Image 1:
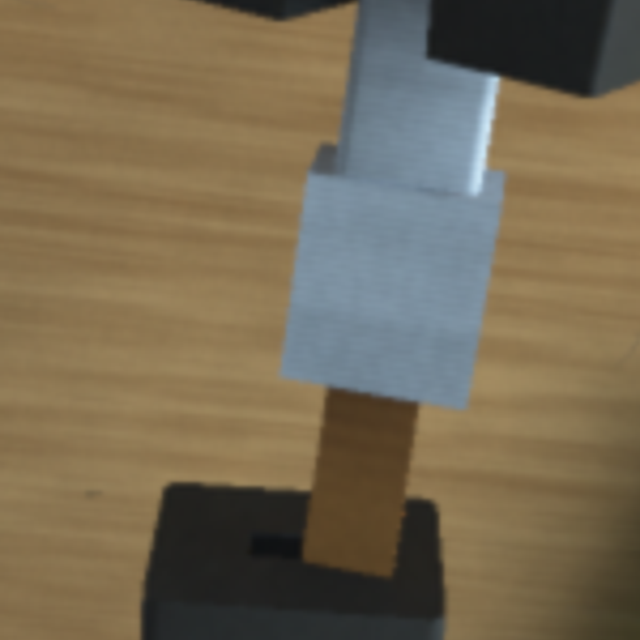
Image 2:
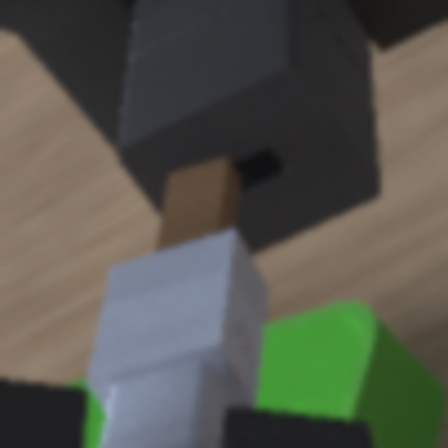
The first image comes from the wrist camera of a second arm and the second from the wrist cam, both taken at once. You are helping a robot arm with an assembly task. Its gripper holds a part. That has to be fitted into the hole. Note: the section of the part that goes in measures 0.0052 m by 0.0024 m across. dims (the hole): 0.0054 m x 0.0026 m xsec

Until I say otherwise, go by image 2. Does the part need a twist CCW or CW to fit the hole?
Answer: It needs a 6.1° twist CCW.
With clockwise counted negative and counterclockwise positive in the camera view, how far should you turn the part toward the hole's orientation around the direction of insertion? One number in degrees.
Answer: +6.1°
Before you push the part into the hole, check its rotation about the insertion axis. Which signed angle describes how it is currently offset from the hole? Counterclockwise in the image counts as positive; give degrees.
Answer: -6.1°
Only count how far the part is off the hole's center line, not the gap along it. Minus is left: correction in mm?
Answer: 3.5 mm
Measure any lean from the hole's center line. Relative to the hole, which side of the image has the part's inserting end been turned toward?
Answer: Right
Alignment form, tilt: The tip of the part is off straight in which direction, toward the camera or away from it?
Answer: The tip is off straight by 2.4° toward the camera.
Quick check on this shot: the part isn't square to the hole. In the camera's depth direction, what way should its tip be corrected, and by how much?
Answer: Away from the camera, 2.4°
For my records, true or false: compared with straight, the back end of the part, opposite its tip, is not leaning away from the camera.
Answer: False
